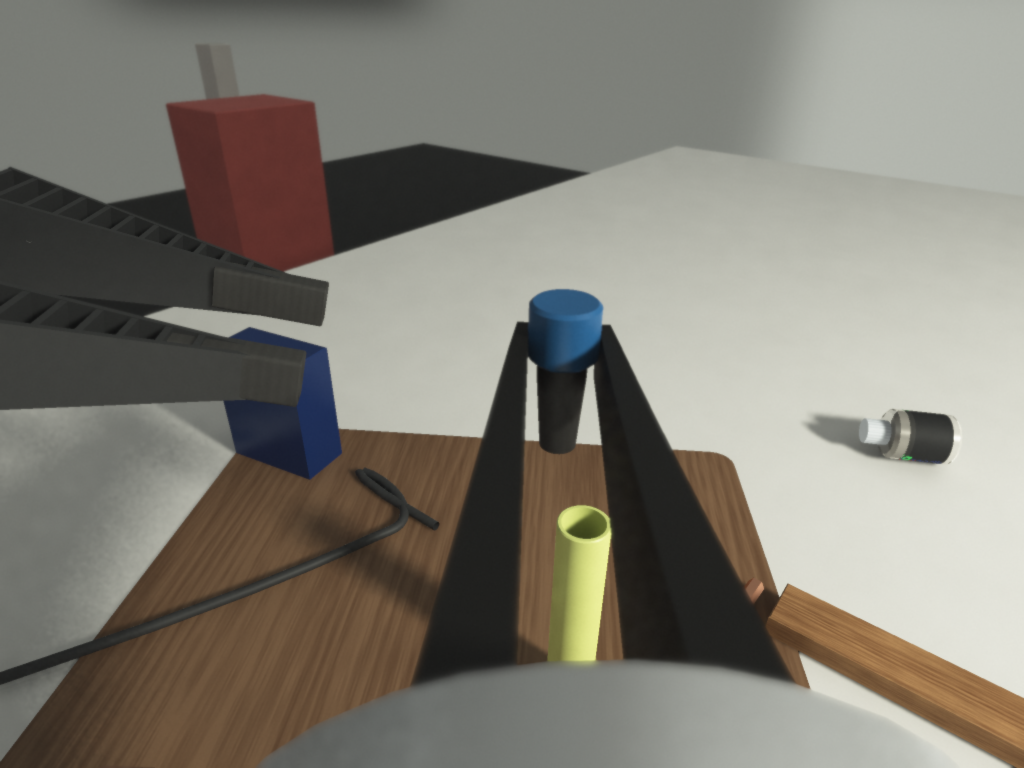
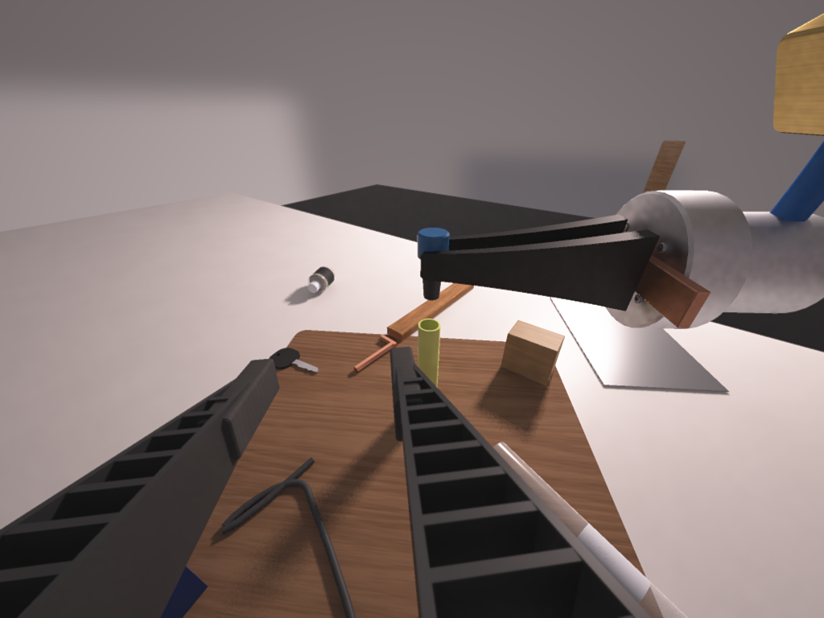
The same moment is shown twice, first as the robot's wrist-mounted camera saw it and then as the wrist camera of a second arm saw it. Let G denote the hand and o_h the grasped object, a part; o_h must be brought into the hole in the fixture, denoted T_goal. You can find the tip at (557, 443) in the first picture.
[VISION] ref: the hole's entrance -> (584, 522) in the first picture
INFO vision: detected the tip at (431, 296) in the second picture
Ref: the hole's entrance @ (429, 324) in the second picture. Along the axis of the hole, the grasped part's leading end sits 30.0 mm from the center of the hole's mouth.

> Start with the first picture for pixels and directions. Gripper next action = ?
Move the part 9.7 mm right and 1.6 mm away from the camera. Then push it straight in.
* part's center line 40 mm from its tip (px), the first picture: (565, 313)
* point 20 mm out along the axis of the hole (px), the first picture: (589, 470)
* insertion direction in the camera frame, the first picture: [-0.02, 0.86, 0.51]
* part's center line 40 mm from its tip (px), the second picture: (433, 237)
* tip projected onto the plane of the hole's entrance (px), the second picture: (430, 332)
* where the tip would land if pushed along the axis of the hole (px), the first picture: (552, 523)
